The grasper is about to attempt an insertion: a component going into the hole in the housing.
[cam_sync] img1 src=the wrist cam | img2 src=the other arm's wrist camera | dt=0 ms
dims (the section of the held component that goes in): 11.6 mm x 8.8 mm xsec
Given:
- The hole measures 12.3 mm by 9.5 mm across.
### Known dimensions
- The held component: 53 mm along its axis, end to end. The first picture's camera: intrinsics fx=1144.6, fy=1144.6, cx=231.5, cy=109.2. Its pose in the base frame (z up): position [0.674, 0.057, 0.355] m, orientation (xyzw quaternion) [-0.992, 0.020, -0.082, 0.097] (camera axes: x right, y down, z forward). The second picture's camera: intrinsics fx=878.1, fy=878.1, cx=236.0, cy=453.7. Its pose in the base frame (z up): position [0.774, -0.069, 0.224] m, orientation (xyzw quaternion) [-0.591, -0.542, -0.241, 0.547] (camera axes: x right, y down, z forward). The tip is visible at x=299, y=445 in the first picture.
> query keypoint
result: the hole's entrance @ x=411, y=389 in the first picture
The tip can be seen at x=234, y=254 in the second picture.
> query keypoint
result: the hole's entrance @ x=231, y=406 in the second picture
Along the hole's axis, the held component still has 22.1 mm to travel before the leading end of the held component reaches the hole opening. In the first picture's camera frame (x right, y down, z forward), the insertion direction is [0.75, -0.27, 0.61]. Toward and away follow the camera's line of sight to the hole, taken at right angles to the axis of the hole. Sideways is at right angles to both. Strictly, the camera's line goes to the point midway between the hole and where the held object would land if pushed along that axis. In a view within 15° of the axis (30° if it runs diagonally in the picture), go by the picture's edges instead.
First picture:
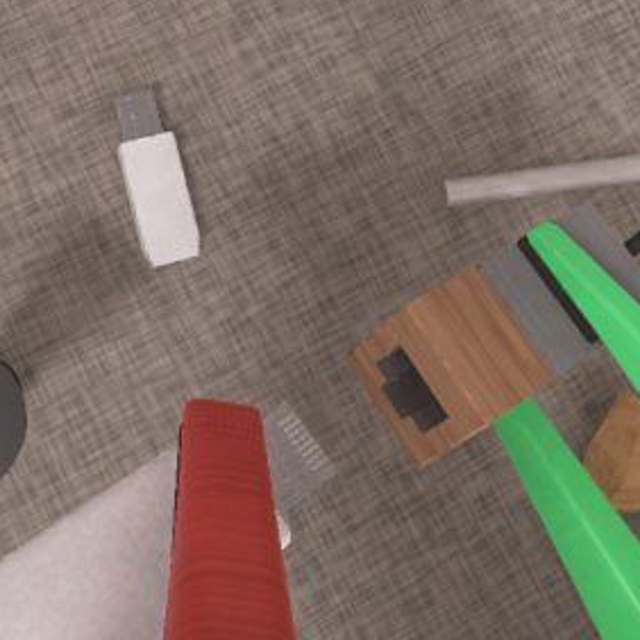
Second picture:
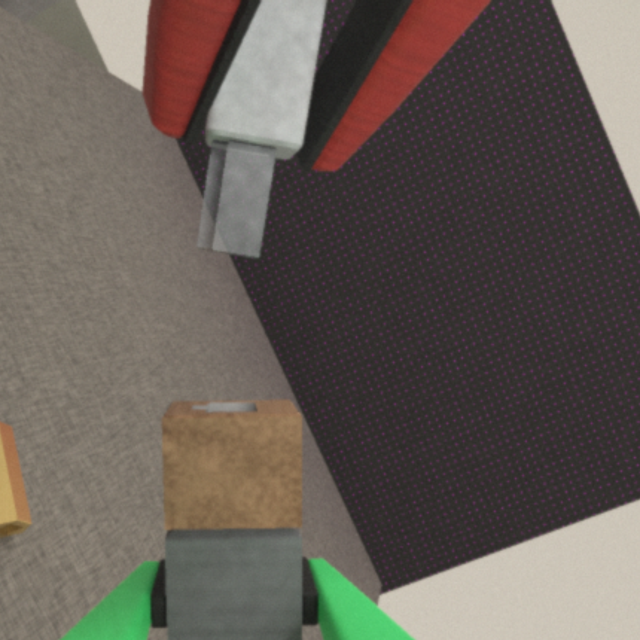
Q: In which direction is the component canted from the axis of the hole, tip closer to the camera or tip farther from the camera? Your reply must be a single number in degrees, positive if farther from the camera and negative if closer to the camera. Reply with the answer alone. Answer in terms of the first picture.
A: +10.0
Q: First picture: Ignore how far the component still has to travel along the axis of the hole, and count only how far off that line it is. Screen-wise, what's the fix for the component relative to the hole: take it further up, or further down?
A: Take it further down on the screen.
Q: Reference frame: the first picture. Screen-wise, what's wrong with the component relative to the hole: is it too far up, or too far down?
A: It's too far up on the screen.
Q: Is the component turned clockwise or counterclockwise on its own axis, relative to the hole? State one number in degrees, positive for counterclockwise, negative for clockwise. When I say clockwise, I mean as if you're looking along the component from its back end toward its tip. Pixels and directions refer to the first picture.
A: +1.9
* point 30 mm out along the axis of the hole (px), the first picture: x=260, y=484
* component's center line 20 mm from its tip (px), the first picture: x=202, y=517
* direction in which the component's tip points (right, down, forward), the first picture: [0.63, -0.22, 0.74]
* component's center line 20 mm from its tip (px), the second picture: x=256, y=110
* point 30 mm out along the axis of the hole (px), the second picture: x=228, y=197
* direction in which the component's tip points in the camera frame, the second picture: [-0.16, 0.96, 0.22]
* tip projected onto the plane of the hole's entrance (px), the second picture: x=236, y=405
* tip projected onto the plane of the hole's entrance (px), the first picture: x=407, y=378
